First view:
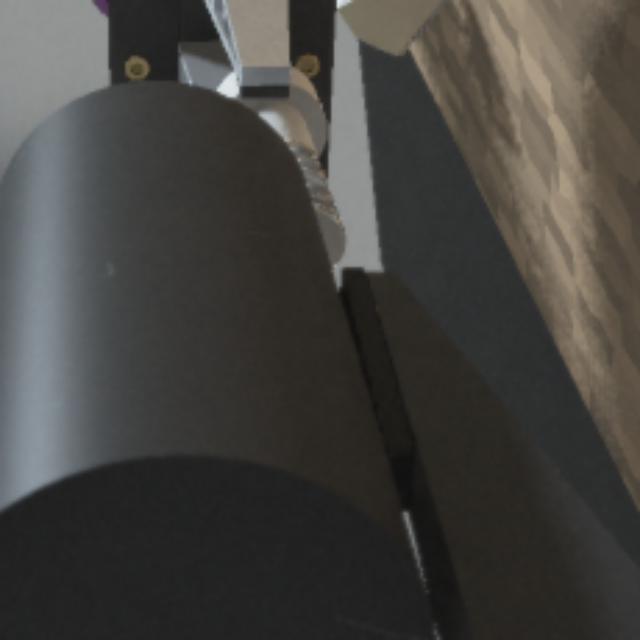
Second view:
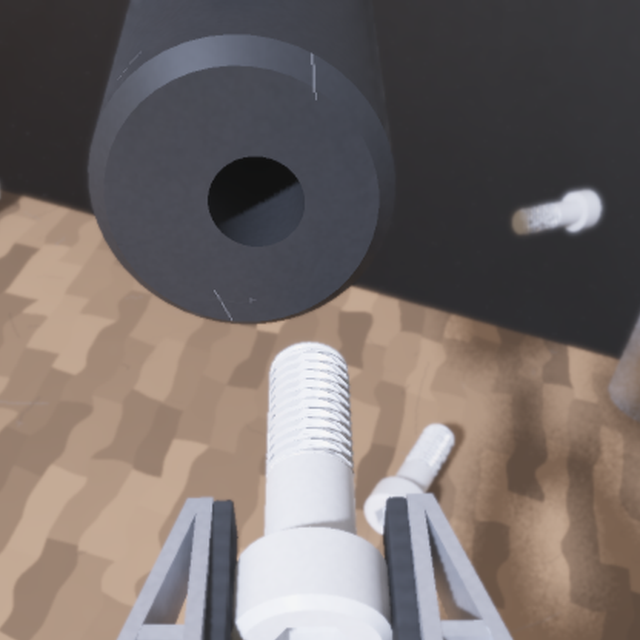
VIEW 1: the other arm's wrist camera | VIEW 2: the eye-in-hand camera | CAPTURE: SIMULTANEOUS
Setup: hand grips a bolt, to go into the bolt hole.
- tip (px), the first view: (305, 245)
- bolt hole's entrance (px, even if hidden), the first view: (146, 232)
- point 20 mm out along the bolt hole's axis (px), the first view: (143, 154)
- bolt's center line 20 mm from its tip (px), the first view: (282, 169)
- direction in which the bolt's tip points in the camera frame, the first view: [0.05, 0.37, -0.93]
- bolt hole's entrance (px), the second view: (256, 203)
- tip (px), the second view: (309, 372)
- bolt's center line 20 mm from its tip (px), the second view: (310, 493)
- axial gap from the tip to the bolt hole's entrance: 7 mm
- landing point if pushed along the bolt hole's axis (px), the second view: (308, 337)
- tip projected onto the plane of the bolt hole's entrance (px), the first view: (313, 274)
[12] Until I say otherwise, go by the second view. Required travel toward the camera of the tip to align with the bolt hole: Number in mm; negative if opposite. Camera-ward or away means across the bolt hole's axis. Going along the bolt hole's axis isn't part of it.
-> +18
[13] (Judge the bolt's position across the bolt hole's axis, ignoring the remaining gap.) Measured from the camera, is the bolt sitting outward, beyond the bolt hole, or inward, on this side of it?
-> Outward
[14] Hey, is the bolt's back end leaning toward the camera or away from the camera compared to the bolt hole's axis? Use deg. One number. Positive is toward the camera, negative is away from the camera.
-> +1
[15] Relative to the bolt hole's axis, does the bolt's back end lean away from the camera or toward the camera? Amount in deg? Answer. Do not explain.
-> 1° toward
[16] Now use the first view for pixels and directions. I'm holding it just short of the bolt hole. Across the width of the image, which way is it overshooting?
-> To the right.
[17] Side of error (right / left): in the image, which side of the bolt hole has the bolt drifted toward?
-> Right
